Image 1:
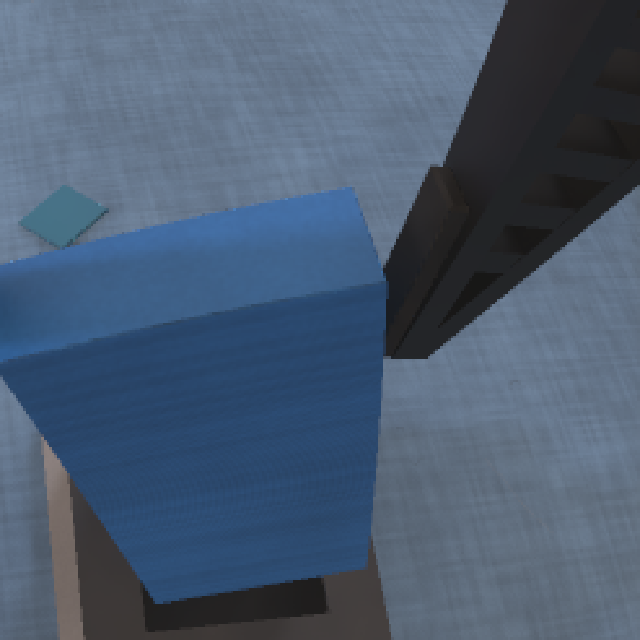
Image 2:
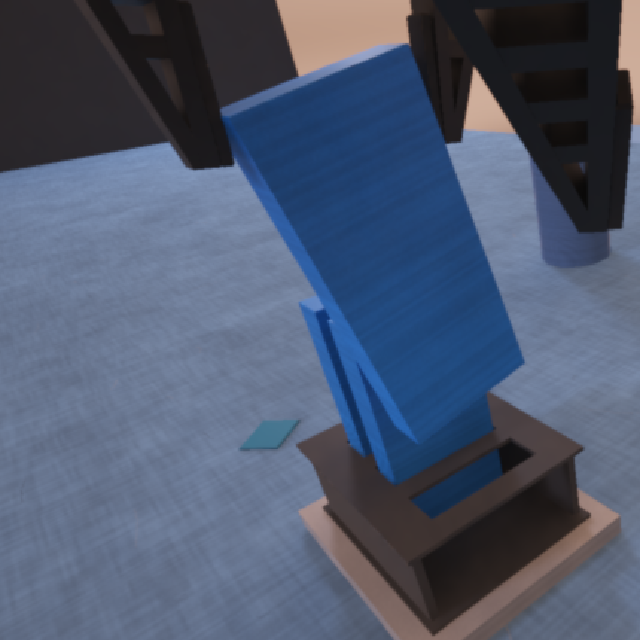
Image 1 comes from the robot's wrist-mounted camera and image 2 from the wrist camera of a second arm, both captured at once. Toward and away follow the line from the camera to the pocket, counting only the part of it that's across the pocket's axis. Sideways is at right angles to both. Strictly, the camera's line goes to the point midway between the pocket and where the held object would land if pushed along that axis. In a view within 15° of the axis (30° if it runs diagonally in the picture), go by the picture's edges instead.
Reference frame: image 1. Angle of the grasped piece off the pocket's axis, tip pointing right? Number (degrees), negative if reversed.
10
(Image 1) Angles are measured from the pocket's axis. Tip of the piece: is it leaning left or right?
Right.
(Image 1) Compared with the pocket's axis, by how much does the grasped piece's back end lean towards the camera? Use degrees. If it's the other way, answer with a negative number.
5
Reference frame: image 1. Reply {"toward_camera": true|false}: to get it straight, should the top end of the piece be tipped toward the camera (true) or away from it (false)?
{"toward_camera": false}
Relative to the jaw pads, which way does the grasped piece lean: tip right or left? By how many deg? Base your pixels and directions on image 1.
Right, 17 degrees
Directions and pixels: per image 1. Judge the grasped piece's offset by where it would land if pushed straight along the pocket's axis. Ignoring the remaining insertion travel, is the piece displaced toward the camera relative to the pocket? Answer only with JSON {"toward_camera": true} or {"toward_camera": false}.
{"toward_camera": true}
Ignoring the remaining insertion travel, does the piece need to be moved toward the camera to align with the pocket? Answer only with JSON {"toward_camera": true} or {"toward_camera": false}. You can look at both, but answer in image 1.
{"toward_camera": false}
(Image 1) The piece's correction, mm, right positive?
-2 mm
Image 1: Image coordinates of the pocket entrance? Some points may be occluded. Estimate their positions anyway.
(234, 591)
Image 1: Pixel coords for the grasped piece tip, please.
(255, 553)
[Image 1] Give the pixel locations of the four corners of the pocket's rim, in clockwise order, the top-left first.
(139, 569), (318, 551), (330, 612), (146, 632)
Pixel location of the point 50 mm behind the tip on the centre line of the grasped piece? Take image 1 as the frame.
(223, 430)
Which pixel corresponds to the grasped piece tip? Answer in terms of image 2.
(462, 394)
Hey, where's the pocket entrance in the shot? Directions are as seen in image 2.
(474, 474)
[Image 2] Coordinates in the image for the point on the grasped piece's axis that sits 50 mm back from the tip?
(388, 239)
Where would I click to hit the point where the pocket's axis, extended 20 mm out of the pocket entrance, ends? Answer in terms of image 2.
(462, 425)
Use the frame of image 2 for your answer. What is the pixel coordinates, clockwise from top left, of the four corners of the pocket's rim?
(407, 497), (510, 437), (536, 453), (431, 519)
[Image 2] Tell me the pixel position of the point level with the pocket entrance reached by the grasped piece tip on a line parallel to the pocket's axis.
(481, 480)
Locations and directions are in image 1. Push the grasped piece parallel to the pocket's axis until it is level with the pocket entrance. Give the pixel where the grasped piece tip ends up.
(238, 608)
